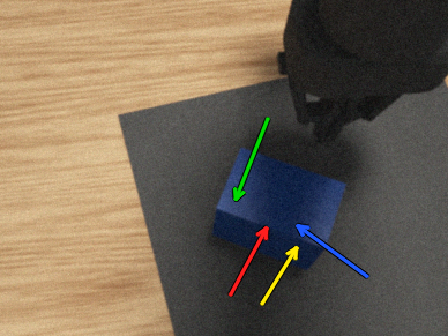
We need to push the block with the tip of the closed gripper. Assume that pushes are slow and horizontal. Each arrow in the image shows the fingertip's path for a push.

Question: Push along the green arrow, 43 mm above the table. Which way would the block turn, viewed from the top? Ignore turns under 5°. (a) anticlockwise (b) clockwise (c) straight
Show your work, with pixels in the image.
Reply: The push goes from (267, 118) to (235, 199).
In the image, it goes mostly down.
The center of mass is at (275, 210). Projected to the push's height, it's at (280, 199).
The push's line passes left of the center of mass.
Pushing down, left of the center of mass, turns it counterclockwise.
Answer: a
